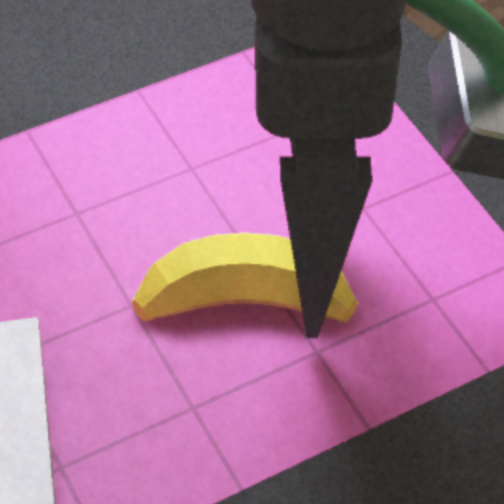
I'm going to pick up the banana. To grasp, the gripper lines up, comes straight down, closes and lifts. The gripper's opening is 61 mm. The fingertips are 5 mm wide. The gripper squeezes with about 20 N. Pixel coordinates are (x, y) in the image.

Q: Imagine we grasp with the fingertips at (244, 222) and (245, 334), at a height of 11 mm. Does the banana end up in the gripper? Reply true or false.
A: true
